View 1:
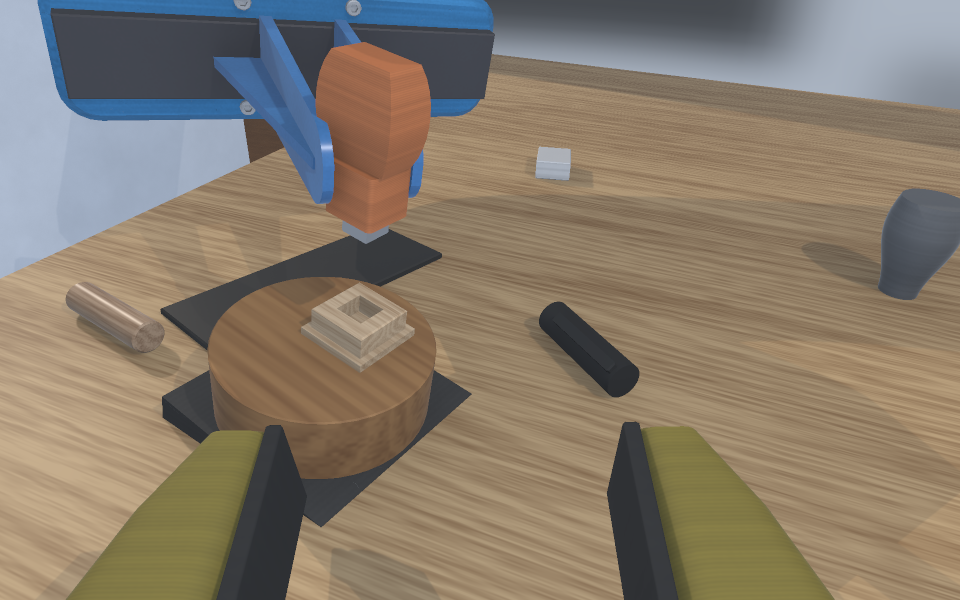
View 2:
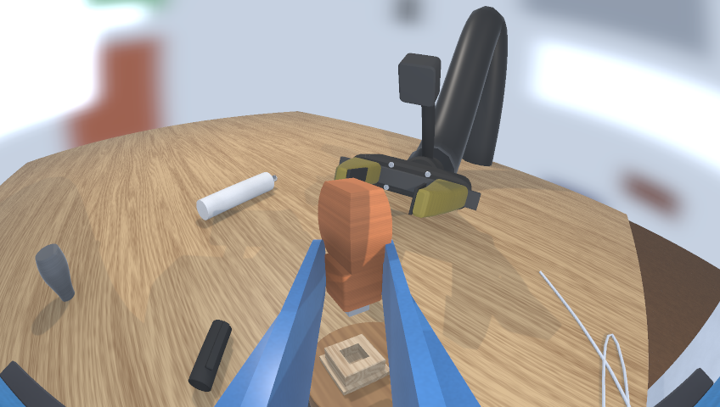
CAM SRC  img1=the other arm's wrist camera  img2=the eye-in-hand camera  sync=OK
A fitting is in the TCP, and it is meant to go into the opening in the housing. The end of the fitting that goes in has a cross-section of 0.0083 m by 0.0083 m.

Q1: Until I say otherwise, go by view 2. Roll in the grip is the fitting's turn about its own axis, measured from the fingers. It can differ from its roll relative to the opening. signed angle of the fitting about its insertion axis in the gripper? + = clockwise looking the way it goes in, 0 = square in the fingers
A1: -30°
